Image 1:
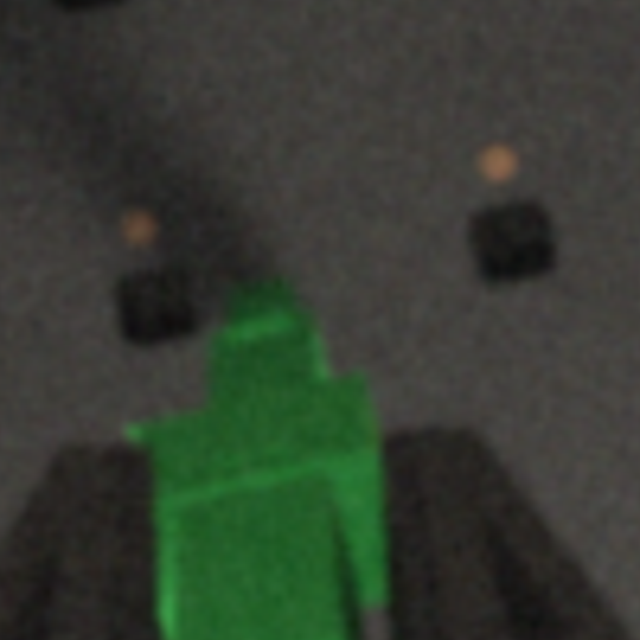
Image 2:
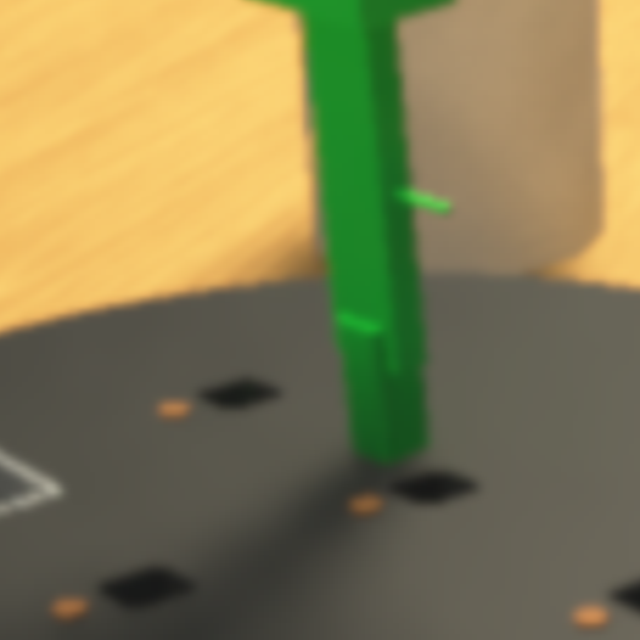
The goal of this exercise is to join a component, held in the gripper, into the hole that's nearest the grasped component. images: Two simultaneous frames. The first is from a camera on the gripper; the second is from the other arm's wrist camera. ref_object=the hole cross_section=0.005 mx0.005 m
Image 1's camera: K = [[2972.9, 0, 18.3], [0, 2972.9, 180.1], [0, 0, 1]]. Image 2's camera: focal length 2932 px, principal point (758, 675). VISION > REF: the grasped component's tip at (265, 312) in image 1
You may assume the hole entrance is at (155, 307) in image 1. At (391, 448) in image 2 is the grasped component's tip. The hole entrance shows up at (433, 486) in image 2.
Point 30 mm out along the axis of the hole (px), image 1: (144, 469)
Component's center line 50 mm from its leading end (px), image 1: (271, 589)
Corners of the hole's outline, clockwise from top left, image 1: (109, 277), (186, 263), (201, 336), (125, 350)
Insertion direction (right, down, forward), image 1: [0.06, -0.25, 0.97]
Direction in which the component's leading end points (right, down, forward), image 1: [0.07, -0.22, 0.97]
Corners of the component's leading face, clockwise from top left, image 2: (346, 450), (394, 429), (436, 446), (387, 467)
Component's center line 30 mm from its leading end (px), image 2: (349, 19)
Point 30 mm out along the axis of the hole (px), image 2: (406, 44)
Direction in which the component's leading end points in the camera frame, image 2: [0.03, 0.88, 0.48]
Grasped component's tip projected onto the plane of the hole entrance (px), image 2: (391, 451)
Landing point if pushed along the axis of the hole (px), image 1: (265, 311)

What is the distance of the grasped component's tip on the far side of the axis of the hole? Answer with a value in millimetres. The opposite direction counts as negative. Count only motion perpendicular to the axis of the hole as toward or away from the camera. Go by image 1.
+0.2

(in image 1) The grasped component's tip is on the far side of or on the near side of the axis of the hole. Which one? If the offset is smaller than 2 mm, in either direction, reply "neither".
neither

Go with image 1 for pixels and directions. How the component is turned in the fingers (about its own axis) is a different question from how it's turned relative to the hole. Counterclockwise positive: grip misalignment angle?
+11°

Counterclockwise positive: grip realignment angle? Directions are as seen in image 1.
-11°

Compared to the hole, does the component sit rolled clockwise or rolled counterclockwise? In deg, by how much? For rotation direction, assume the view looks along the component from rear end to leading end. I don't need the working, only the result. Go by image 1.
Counterclockwise, 4 deg

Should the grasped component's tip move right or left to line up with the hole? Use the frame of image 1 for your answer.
Left

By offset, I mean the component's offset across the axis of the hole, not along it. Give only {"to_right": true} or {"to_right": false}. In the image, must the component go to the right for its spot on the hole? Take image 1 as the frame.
{"to_right": false}

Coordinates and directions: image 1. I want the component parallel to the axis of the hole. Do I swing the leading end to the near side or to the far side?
Near side

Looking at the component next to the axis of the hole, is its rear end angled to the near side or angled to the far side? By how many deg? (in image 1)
Near side, 2 deg

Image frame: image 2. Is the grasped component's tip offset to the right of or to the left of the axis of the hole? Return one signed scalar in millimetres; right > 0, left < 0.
-2.7
